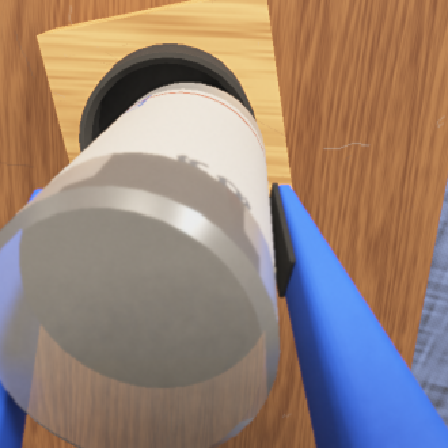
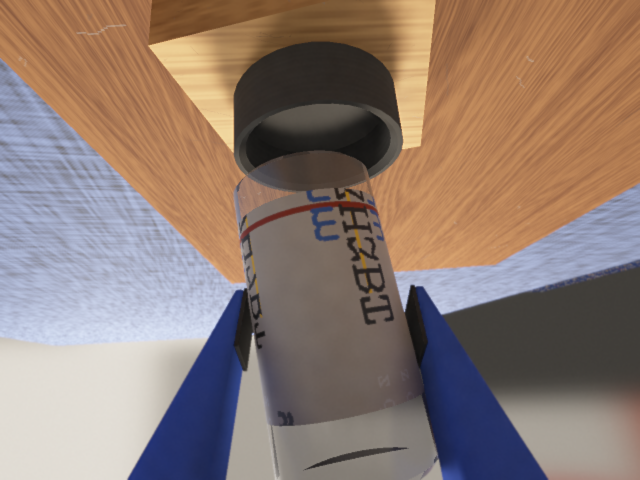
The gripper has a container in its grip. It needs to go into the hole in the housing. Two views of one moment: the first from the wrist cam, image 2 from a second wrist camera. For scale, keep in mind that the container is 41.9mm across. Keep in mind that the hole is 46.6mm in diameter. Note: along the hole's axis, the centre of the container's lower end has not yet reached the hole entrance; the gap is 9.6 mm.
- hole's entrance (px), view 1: (167, 141)
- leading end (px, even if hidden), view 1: (189, 155)
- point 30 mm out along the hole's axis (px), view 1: (162, 180)
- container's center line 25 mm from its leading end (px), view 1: (176, 186)
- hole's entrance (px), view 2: (318, 156)
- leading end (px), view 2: (300, 183)
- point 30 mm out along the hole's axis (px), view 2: (326, 244)
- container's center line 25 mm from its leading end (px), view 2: (315, 259)
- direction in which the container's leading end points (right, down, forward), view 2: [-0.19, -0.94, 0.27]
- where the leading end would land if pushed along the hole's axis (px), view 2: (298, 156)
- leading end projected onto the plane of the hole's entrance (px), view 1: (188, 144)
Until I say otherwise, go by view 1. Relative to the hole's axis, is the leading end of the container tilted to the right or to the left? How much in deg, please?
right, 7.1°
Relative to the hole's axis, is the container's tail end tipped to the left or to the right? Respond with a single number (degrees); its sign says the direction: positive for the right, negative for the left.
-7.1
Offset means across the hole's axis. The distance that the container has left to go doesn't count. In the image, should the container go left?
Yes
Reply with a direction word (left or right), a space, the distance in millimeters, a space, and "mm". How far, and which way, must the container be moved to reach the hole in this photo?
left 7 mm
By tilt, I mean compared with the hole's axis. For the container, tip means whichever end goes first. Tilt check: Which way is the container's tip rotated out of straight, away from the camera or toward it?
The tip is rotated 1.9° away from the camera.
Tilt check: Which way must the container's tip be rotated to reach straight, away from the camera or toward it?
The tip must be rotated 1.9° toward the camera.
